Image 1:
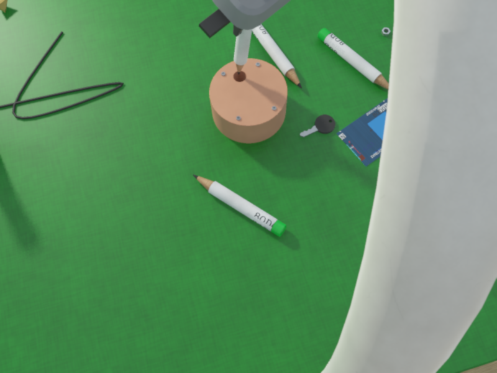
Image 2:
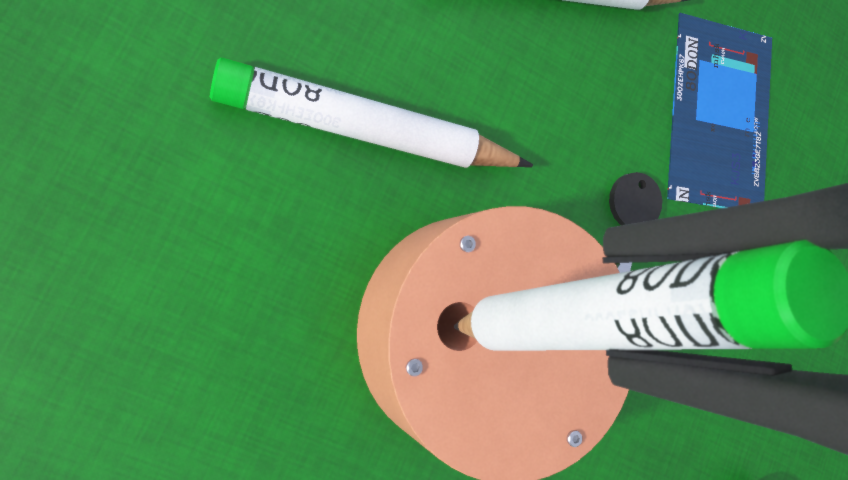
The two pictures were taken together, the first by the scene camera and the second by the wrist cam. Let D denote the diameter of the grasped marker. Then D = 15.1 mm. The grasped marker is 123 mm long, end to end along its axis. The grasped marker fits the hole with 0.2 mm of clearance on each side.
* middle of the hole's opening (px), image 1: (239, 76)
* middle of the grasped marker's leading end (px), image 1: (238, 74)
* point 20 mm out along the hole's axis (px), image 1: (239, 66)
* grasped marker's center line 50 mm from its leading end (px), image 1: (242, 46)
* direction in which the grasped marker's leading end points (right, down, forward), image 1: [-0.09, 0.41, 0.91]
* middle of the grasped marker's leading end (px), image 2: (456, 326)
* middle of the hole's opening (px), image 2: (459, 326)
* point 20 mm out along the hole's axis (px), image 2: (485, 331)
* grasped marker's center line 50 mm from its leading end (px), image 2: (539, 318)
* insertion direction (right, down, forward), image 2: [-0.32, 0.05, 0.95]
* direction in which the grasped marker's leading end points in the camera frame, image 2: [-0.36, 0.16, 0.92]
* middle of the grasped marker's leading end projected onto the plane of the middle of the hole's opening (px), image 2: (453, 326)
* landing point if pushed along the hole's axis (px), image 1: (238, 75)
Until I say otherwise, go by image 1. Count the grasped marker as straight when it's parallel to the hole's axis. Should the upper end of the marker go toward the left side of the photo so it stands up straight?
Yes
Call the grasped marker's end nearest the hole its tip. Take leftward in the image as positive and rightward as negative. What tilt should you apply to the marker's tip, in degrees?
-7°
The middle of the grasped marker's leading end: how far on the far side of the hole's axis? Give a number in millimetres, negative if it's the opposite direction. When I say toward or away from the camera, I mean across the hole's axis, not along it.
1.8
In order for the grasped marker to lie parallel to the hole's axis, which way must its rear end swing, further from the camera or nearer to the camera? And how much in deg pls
nearer, 2°
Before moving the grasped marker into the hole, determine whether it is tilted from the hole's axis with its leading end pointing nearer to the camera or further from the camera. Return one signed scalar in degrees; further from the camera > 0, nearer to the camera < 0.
-2
